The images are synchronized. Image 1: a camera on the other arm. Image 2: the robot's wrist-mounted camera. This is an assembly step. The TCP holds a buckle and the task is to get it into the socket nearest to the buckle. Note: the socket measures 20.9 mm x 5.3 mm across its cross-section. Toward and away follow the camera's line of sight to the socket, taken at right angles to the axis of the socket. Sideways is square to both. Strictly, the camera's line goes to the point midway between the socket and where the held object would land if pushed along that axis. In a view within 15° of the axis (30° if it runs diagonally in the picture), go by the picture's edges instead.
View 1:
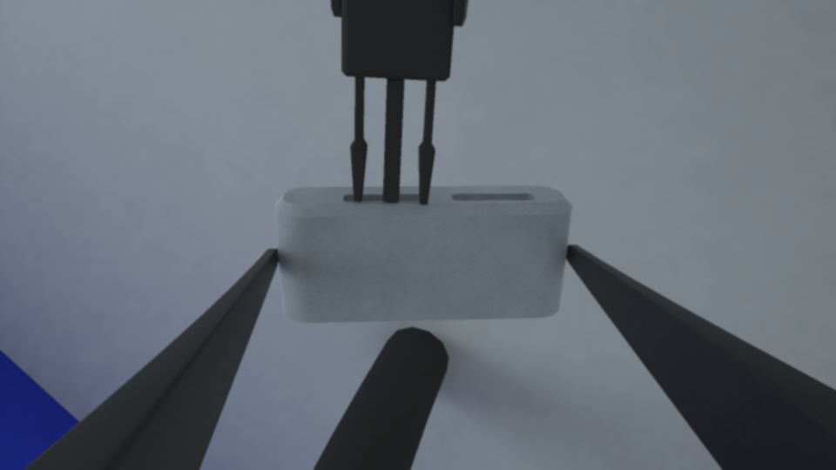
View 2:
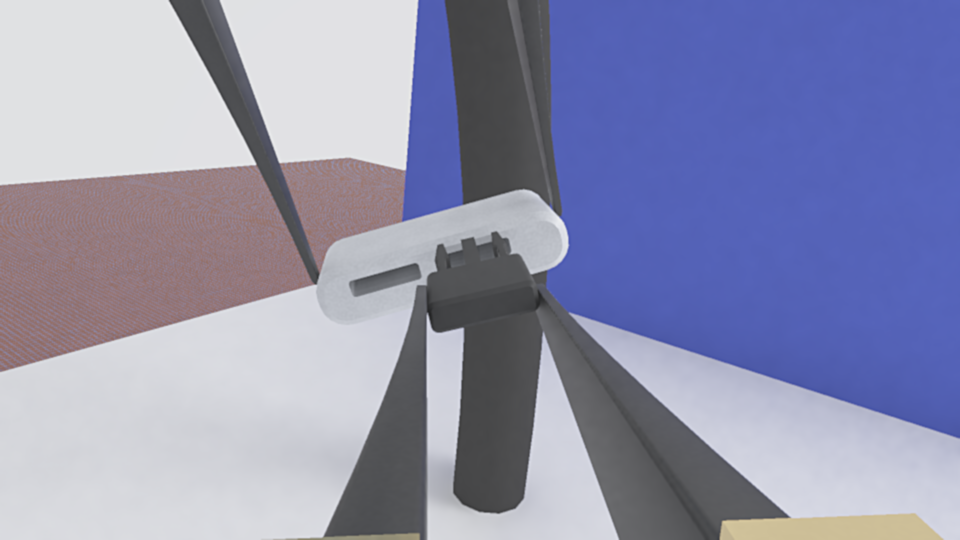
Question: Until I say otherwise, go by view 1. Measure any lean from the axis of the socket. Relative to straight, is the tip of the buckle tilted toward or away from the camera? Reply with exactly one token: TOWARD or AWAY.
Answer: AWAY
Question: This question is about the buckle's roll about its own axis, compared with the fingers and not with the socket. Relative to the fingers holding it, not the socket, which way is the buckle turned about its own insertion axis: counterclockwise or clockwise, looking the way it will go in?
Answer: Counterclockwise
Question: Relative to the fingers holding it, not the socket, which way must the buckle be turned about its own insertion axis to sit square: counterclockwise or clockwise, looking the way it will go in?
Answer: Clockwise
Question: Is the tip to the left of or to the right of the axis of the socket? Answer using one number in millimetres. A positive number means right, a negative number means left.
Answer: +1
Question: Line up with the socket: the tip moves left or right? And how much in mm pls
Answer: Left, 1 mm
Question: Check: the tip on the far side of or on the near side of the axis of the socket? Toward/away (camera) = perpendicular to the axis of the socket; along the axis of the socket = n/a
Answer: Near side
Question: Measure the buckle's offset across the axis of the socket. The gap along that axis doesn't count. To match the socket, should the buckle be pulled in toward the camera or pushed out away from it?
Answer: Pushed out
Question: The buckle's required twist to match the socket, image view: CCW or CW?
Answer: CCW
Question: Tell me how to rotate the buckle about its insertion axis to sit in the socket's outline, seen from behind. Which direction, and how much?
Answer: Counterclockwise, 2 degrees
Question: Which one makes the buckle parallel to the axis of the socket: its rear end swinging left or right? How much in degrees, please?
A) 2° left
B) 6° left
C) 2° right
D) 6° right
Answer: A
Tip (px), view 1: [390, 200]
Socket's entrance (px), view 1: [385, 197]
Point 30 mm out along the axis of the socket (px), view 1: [384, 74]
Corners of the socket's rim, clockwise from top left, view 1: [344, 194], [426, 194], [427, 200], [343, 201]
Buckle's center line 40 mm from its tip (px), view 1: [397, 27]
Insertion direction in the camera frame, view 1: [-0.01, 0.92, 0.38]
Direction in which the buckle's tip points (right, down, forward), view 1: [-0.06, 0.90, 0.42]
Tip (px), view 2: [468, 244]
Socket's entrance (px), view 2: [475, 254]
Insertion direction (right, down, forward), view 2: [-0.13, -0.33, 0.94]
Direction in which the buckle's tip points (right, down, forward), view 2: [-0.08, -0.29, 0.95]
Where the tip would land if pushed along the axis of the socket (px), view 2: [468, 244]
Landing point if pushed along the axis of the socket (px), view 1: [390, 202]
